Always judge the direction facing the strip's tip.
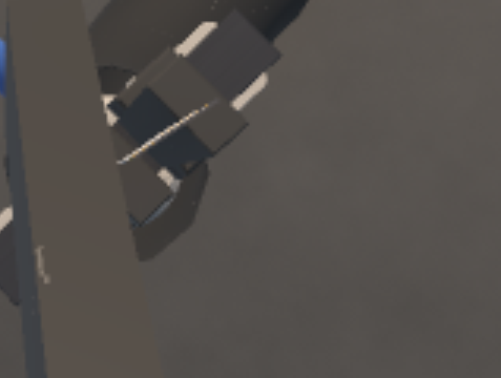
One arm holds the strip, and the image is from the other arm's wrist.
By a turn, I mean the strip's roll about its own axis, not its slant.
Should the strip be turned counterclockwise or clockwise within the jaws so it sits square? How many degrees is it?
Counterclockwise, 9°

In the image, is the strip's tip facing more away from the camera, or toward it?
Toward
